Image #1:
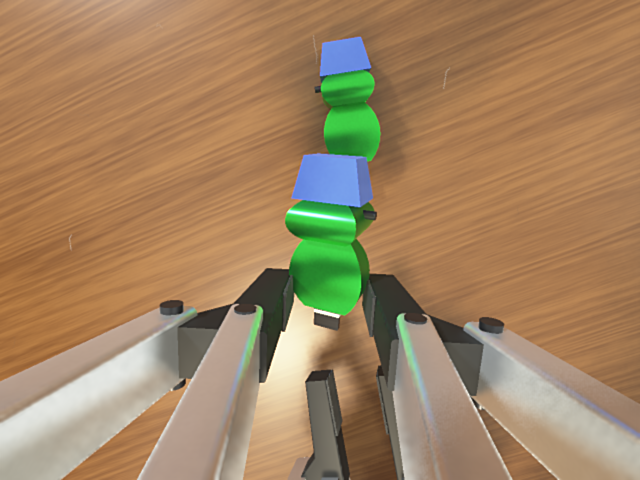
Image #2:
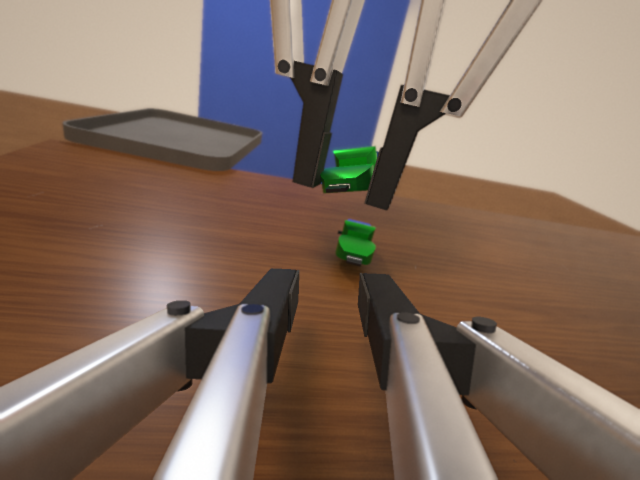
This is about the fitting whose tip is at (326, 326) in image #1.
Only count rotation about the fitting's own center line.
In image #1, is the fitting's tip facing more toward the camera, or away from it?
away
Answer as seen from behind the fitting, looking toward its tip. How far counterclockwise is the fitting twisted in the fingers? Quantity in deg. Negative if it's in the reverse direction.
-20.5
